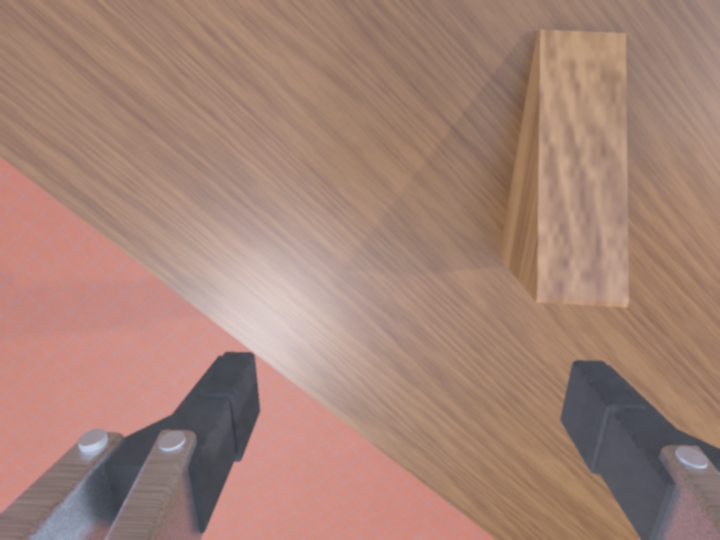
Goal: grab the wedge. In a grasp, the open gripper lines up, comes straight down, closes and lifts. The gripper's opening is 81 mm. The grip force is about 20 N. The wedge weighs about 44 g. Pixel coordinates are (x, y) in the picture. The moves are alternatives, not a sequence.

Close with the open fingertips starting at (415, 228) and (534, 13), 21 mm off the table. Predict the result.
The fingers miss it, and close on air.

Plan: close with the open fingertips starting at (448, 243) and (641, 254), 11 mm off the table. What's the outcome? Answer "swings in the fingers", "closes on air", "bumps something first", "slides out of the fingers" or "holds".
holds

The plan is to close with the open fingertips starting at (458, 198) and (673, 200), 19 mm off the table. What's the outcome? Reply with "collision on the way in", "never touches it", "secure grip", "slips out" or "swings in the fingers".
secure grip
